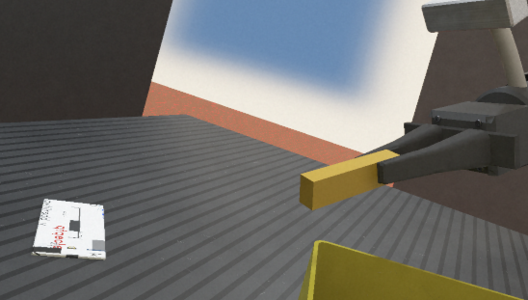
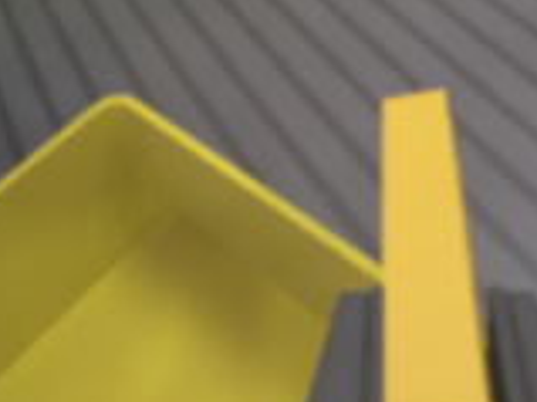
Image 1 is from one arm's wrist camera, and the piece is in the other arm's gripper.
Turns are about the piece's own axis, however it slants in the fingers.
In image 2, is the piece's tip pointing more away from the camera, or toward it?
Away
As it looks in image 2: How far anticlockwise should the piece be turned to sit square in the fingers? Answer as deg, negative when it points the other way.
-11
